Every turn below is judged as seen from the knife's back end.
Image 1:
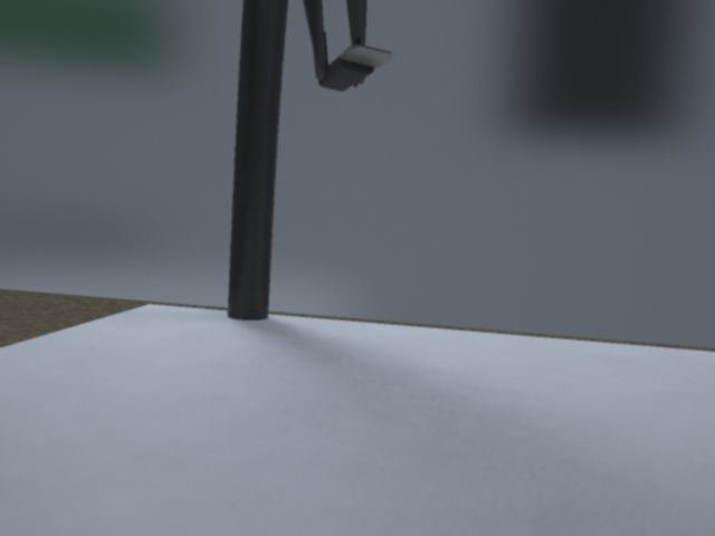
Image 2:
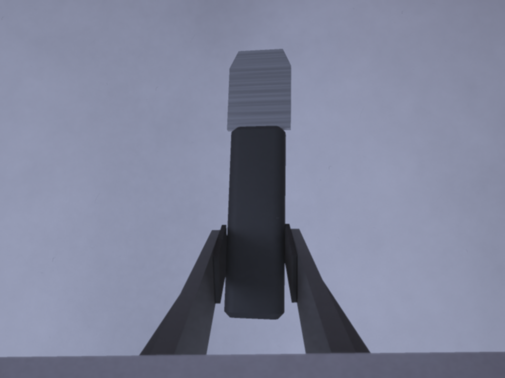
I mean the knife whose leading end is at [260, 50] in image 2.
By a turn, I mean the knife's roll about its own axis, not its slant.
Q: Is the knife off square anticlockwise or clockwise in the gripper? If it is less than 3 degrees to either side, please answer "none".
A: Anticlockwise

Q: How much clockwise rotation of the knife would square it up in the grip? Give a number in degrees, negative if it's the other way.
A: 7
